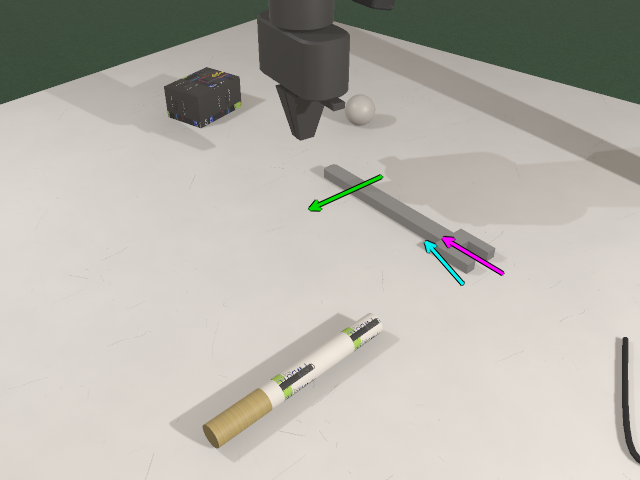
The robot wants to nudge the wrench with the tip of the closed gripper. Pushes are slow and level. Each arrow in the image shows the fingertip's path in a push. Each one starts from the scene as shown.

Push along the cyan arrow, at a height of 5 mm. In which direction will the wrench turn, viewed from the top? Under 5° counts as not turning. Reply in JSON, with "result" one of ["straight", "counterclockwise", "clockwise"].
{"result": "straight"}

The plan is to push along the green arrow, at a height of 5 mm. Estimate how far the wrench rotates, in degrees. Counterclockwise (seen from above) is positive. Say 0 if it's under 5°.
36

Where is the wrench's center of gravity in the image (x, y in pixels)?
(404, 215)
